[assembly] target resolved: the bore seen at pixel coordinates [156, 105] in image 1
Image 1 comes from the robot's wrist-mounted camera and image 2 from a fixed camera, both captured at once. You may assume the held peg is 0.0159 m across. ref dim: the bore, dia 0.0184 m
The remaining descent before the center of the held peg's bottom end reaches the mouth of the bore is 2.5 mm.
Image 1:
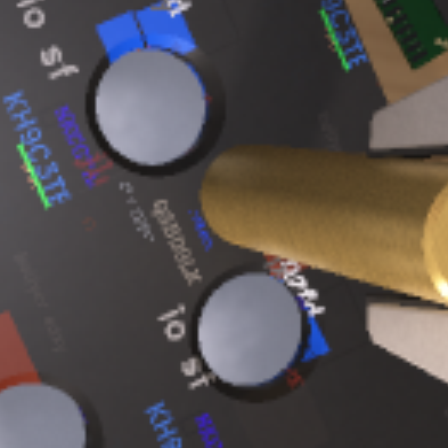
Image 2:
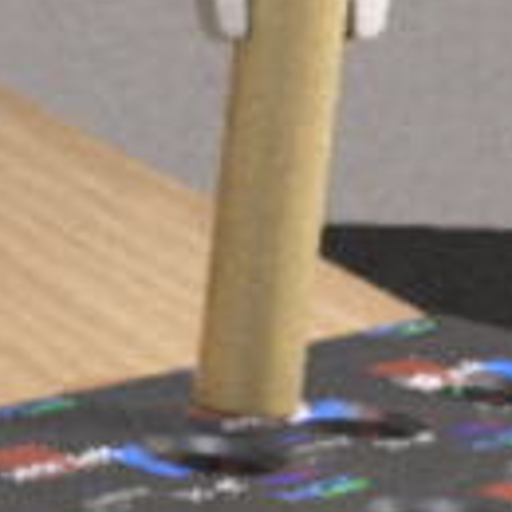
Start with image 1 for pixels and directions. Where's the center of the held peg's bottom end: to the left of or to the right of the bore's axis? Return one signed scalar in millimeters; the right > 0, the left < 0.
13.9

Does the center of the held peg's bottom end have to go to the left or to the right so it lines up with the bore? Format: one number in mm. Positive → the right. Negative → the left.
-13.9

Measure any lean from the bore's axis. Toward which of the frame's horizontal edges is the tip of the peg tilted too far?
Toward the top edge

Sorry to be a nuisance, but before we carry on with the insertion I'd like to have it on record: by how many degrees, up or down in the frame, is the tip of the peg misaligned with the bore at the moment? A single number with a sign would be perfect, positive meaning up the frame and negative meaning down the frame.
+3°

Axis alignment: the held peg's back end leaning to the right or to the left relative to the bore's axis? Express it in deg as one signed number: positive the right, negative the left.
5

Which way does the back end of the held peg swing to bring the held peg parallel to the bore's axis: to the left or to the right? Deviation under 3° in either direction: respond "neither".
left

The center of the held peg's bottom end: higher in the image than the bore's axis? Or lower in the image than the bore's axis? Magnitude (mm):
13.8 mm lower

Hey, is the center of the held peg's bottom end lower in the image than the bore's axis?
yes
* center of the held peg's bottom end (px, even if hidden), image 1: [247, 194]
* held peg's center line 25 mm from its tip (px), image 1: [302, 205]
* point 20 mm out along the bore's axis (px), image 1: [181, 99]
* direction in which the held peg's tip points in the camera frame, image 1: [-0.36, -0.06, 0.93]
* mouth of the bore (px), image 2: [211, 455]
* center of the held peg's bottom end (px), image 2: [244, 411]
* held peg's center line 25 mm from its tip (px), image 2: [264, 244]
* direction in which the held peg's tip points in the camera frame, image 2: [-0.11, 0.97, 0.23]
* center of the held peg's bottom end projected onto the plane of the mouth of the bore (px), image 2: [242, 428]
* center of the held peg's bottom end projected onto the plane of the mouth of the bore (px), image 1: [244, 194]

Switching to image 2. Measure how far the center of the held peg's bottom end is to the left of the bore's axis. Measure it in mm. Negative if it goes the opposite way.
-4.0
